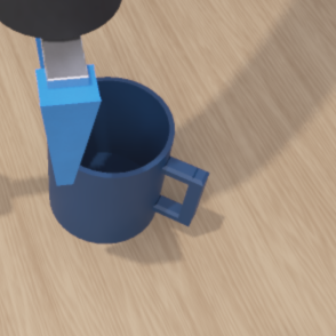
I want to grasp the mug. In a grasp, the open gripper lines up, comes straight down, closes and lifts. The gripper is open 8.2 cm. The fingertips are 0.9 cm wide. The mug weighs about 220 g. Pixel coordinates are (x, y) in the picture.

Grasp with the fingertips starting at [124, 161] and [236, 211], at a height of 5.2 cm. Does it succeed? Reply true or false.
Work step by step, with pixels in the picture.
Way in: clear.
The fingers overlap it by 3.4 cm from their tips.
Width at the pads: 3.2 cm
Once gripped, the pads press on it about 5° from head-on.
Weight: about 220 g
Center of mass: [113, 172], 4.5 cm horizontally from the middle of where it's gripped
The pads can hold that.
Answer: true
